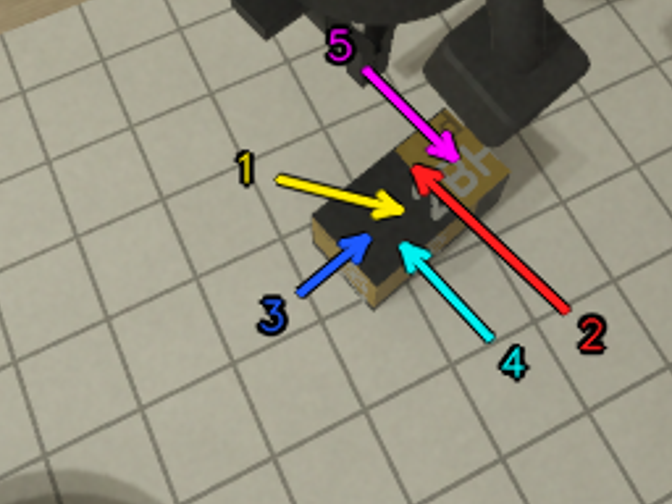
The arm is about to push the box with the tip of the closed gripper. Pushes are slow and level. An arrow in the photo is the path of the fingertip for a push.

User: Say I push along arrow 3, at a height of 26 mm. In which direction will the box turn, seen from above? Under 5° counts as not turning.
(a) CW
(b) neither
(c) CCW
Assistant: b
